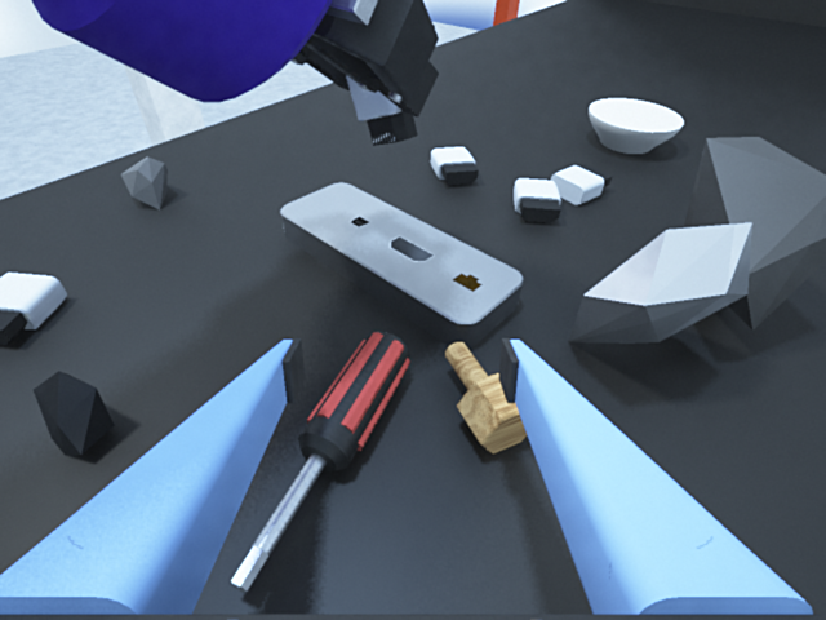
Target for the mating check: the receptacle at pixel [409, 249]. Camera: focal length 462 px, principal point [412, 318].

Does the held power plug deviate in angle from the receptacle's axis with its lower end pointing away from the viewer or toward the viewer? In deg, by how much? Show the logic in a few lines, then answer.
If it were straight, the held power plug would be seen about 67° from end-on
It's seen about 84° from end-on
Its top leans 84 - 67 = 17° away from the viewer, so its lower end points toward the viewer
=> toward, 17 degrees
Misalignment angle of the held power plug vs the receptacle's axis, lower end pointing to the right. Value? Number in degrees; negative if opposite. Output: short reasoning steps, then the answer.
Lower end at [392, 141]
10 mm back along its center line: [386, 116]
If it were straight, that would be at [392, 117]
The difference has a component of 6.5 px to the left
At about 2.38 px/mm, that's 6.5 / 2.38 = 2.7 mm
Its top leans asin(2.7 / 10) = 16° that way, so its lower end points to the right
=> +16
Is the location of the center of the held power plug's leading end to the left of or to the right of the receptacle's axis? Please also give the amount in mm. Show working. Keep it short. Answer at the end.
Lower end at [392, 141], receptacle at [409, 249]
Gap along the axis ≈ 50.0 mm
Pushed straight in, it lands at [392, 238]
Its miss has a component of 17.5 px to the left
Scale that way ≈ 2.0 px/mm
Offset = 17.5 / 2.0 = 8.8 mm
=> left, 8.8 mm
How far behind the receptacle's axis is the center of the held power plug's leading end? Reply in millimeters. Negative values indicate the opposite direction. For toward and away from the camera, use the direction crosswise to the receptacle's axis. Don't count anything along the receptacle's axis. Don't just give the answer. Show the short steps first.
Lower end at [392, 141], receptacle at [409, 249]
Gap along the axis ≈ 50.0 mm
Pushed straight in, it lands at [392, 238]
Its miss has a component of 10.9 px away from the viewer
Scale that way ≈ 1.14 px/mm
Offset = 10.9 / 1.14 = 9.6 mm
=> +9.6
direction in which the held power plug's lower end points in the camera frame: [0.25, 0.86, 0.45]
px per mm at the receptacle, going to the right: 2.0
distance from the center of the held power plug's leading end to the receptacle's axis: 12.9 mm
